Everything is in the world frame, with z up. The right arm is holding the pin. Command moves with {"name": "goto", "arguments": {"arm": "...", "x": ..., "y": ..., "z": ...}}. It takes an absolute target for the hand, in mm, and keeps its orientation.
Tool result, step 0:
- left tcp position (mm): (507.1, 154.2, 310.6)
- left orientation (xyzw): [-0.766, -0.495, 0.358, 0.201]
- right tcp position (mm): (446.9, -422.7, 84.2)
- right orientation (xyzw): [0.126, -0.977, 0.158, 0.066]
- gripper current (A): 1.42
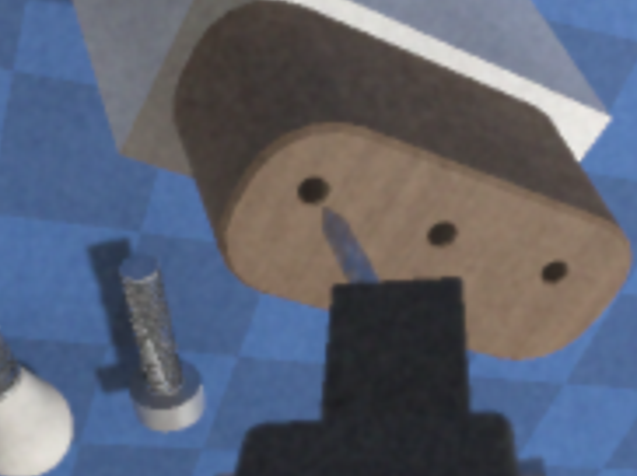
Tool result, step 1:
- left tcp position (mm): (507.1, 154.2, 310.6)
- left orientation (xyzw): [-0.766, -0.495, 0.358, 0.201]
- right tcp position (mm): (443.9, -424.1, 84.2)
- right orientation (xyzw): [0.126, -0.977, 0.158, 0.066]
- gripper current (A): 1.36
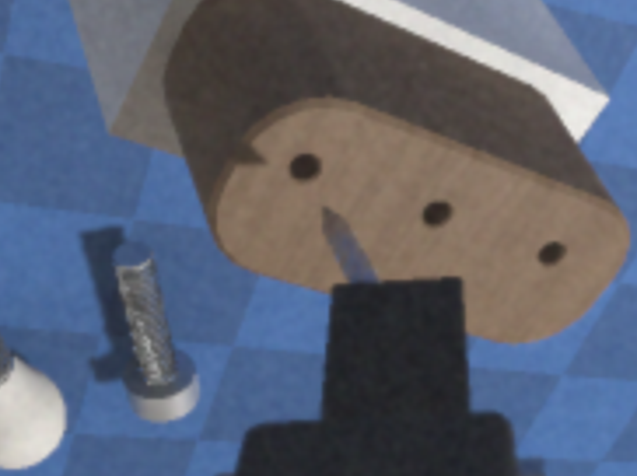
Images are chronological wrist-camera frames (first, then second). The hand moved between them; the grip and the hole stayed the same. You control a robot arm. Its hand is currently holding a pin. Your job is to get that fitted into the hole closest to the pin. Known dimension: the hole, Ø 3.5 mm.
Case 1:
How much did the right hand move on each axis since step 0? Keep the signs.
(-3.0, -1.4, 0.0)
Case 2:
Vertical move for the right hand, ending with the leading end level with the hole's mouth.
{"name": "goto", "arguments": {"arm": "right", "x": 443.9, "y": -424.1, "z": 77.0}}
